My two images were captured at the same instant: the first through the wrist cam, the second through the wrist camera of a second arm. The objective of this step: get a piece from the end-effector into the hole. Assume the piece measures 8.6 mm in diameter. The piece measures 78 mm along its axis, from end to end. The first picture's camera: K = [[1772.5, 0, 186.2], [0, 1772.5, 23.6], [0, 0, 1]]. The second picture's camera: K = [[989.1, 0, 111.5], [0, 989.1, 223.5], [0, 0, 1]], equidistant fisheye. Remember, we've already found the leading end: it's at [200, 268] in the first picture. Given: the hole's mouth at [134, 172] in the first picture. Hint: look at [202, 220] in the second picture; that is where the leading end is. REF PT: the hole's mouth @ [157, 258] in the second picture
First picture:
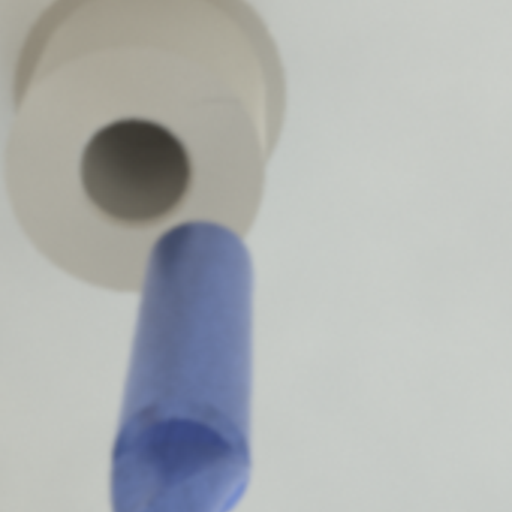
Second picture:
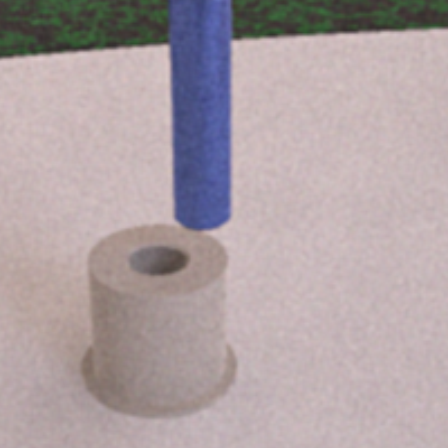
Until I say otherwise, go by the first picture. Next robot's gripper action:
Tilt the piece's tail end 3° further from the camera, pivoting on its leading end. Shift the piece 0.6 cm to the left and 0.4 cm nearer to the camera. Then guide it straight in.
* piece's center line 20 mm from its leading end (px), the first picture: [190, 370]
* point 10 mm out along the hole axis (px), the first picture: [125, 216]
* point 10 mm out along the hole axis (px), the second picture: [156, 201]
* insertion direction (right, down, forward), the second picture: [0.04, 0.88, 0.48]
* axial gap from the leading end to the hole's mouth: 0.8 cm
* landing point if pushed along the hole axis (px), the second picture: [202, 269]
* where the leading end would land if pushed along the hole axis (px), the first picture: [203, 228]
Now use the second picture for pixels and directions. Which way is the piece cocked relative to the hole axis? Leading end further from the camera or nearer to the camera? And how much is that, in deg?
nearer, 3°
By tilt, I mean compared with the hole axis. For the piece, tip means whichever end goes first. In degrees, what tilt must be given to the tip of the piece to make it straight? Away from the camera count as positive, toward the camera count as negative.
+3°
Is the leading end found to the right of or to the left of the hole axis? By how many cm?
right, 0.7 cm
